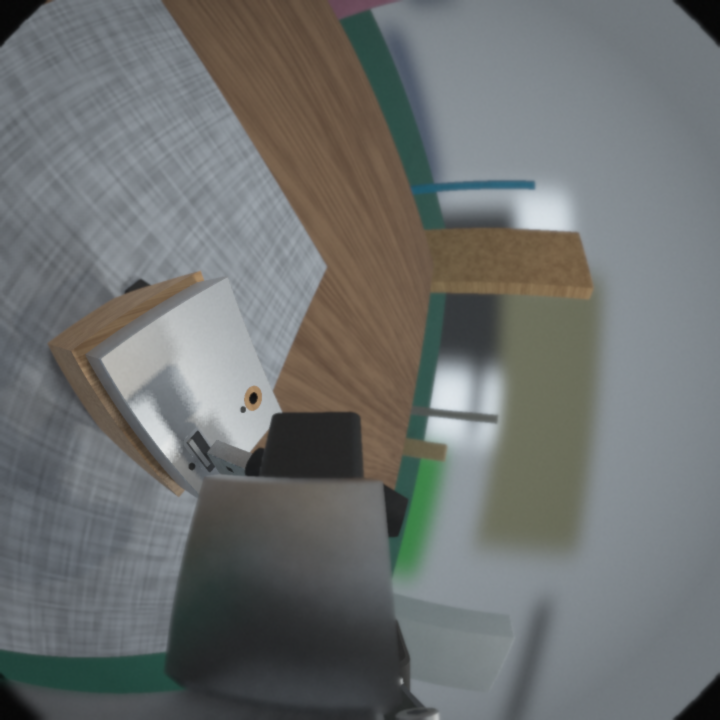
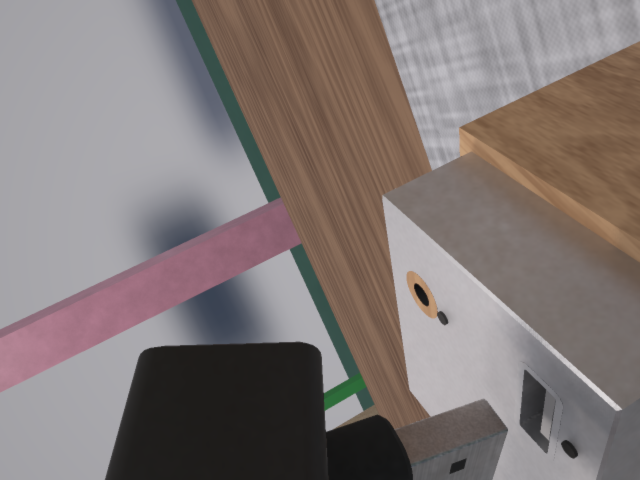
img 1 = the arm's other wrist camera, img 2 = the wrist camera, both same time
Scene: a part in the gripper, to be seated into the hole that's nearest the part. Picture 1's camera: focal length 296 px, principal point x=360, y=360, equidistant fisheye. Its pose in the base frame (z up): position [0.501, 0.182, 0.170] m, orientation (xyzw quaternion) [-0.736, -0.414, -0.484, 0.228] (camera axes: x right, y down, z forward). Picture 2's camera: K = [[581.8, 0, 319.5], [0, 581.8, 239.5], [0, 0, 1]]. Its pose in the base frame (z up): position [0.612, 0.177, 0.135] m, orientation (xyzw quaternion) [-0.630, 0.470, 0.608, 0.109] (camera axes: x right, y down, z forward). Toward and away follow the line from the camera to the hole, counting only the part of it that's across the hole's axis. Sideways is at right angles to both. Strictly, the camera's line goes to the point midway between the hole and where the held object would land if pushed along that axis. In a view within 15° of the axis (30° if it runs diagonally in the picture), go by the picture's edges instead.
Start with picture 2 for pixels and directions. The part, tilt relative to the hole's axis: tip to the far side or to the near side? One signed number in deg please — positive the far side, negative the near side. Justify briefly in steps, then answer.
If it were straight, the part would be seen about 72° from end-on
It's seen about 64° from end-on
Its tail end leans 72 - 64 = 8° to the near side, so its tip points to the far side
Final answer: 8
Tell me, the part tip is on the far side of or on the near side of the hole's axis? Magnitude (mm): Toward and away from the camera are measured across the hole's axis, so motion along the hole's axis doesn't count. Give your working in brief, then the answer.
Picture 2: tip at x=487, y=445, hole at x=536, y=412
Picture 1: tip at x=219, y=460, hole at x=203, y=452
Let g be the gap along the axis, d the offset away from picture 2's camera, and s the offset downward in picture 2
s ≈ 0.1 mm
In picture 2 it looks 6.5 mm out along the axis: 0.92 g + 0.39 d = 6.5
In picture 1 it looks 4.4 mm out along the axis: 0.63 g - 0.55 d - 0.55 s = 4.4
Solving: g = 7.1 mm, d = 0.0 mm
Final answer: 0.0 mm
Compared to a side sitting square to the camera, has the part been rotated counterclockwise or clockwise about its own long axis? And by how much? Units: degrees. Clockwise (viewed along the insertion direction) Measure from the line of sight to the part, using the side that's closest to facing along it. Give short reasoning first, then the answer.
Across its tip, its midline runs from x=476, y=429 to x=499, y=462
Square to the camera, that would run from x=479, y=425 to x=496, y=466
So it's rolled about 27° counterclockwise
Final answer: Counterclockwise, 27°
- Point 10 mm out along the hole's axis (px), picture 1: x=227, y=463
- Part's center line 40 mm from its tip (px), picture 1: x=380, y=513
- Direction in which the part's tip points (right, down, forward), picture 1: [-0.96, -0.17, 0.23]
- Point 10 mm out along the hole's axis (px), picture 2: x=466, y=458
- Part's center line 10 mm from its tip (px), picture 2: x=408, y=475
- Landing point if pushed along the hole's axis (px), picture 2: x=537, y=413
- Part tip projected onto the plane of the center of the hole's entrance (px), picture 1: x=203, y=452
